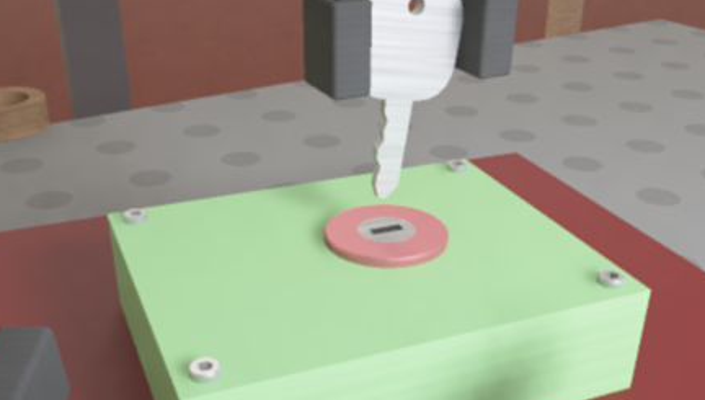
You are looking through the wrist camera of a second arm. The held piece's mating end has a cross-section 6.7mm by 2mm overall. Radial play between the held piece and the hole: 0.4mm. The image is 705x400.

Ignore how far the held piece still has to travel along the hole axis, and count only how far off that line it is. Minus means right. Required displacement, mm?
-1.6 mm
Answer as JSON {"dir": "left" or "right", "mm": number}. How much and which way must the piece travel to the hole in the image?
{"dir": "right", "mm": 1.6}
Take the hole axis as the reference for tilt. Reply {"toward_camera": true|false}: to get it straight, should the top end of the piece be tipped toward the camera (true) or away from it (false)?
{"toward_camera": true}
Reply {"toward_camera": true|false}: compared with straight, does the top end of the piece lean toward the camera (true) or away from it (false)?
{"toward_camera": false}
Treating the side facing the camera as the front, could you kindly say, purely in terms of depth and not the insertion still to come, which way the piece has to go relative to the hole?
Toward the front
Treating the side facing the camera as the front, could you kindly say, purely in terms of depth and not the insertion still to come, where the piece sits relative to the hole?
Behind it
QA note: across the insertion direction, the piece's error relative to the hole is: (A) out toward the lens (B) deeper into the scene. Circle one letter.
B
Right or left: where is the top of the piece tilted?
right
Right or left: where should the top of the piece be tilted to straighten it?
left
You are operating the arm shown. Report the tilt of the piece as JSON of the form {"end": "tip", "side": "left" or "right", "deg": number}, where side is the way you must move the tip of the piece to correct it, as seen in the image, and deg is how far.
{"end": "tip", "side": "right", "deg": 8}
